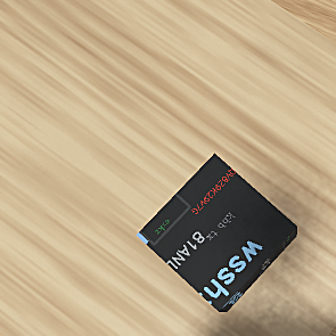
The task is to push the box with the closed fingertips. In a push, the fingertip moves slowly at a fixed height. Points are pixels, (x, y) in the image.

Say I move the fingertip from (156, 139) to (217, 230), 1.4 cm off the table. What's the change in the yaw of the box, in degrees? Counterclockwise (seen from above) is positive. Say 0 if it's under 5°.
0
